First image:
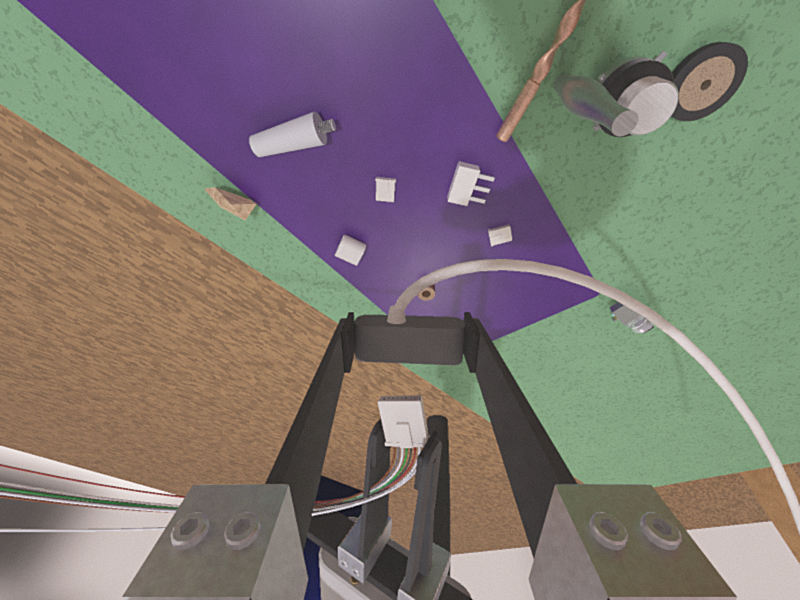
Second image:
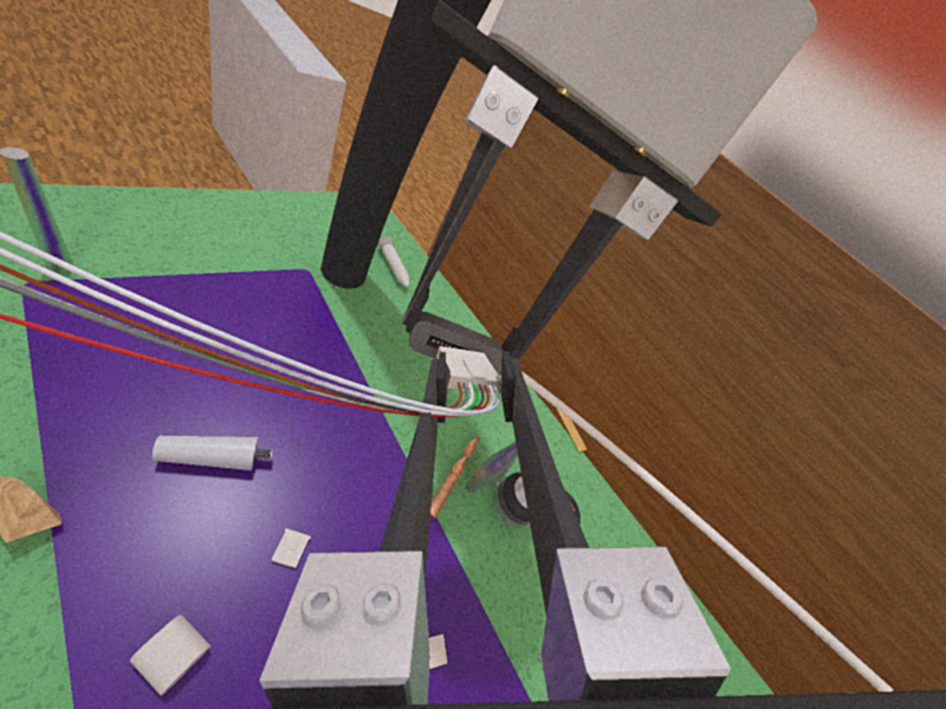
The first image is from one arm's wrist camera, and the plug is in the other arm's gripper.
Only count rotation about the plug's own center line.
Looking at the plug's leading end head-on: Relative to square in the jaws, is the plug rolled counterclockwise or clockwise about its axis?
Counterclockwise
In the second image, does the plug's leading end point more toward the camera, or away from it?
Away
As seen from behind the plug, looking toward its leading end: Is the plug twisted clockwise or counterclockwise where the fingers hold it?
Clockwise
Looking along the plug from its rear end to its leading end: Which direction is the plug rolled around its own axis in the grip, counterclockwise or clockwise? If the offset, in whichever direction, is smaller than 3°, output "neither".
Clockwise
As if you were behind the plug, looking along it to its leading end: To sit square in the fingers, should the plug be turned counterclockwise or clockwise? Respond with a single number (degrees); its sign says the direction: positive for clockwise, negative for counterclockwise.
-17
